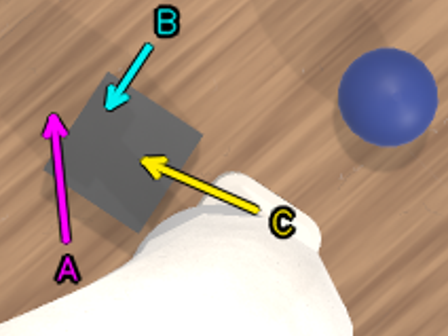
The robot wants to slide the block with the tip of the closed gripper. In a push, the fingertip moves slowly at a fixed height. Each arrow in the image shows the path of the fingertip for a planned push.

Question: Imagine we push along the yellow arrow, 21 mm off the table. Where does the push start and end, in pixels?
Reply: From [255, 209] to [145, 161]

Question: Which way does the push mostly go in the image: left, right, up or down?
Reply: left

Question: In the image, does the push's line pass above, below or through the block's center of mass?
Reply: Through it

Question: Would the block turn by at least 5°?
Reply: No.
